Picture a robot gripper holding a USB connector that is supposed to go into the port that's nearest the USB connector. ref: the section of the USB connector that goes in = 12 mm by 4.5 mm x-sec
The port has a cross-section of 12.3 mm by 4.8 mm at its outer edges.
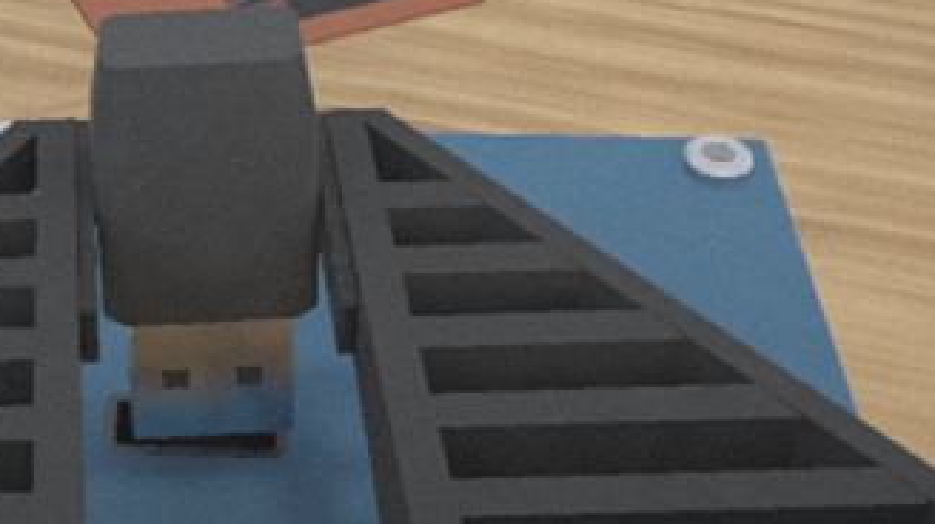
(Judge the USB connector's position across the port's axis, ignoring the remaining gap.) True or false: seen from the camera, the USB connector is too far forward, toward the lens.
True

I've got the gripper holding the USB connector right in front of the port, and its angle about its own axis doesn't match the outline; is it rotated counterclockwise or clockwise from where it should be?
It's rotated 5° counterclockwise from where it should be.

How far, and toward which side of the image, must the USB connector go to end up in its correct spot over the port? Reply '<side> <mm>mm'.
left 1mm

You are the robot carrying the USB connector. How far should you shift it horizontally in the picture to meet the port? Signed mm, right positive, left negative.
-1 mm

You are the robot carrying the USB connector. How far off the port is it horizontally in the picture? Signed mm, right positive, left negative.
+1 mm

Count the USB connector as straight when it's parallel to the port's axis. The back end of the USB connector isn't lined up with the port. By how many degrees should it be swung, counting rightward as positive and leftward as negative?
+2°

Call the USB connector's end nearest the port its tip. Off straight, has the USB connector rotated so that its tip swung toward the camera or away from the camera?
Toward the camera
